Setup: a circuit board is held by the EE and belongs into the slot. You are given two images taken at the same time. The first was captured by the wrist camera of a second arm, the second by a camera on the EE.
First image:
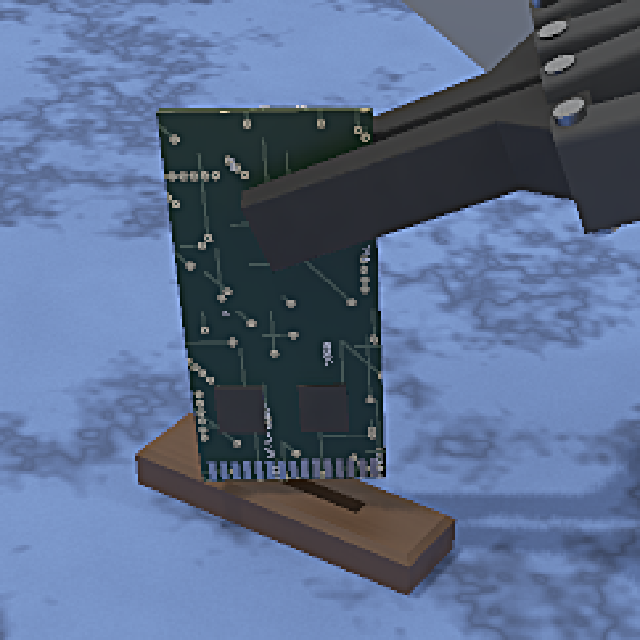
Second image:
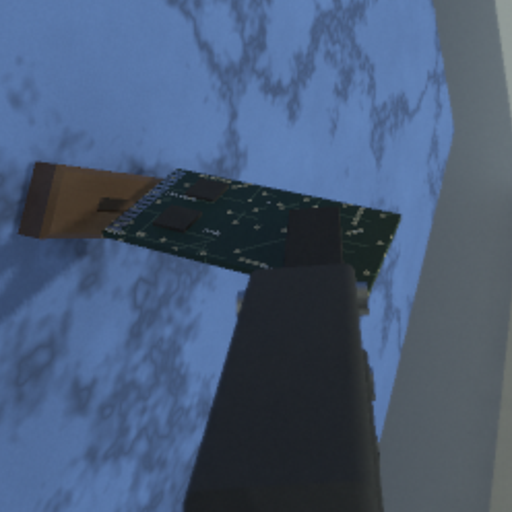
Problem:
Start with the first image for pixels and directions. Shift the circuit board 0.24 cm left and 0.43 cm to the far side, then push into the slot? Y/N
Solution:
No. Swing the circuit board's rear end 3 degrees right and 6 degrees to the near side, pivoting on its tip. Roll it 31 degrees clockwise, as seen from its rear end. Then make that move, and push it straight in.
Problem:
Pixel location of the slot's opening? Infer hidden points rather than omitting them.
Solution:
[281, 475]
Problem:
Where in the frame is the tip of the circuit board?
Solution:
[294, 478]
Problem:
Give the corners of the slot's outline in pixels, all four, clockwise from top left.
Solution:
[197, 448], [208, 439], [367, 503], [356, 513]
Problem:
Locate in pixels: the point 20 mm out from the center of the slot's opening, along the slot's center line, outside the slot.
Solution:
[278, 379]
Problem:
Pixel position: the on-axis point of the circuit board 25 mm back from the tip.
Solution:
[284, 346]
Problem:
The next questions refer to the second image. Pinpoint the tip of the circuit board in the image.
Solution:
[142, 199]
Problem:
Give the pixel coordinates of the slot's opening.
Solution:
[143, 207]
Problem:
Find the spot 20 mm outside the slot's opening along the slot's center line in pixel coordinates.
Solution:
[207, 218]
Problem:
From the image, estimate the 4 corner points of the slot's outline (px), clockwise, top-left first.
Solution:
[100, 197], [182, 203], [179, 215], [96, 211]
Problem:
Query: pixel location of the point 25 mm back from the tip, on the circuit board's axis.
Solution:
[229, 219]
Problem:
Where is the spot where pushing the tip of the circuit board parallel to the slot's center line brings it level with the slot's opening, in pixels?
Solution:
[134, 197]
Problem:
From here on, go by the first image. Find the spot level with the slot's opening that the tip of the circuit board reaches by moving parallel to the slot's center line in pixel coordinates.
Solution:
[295, 490]
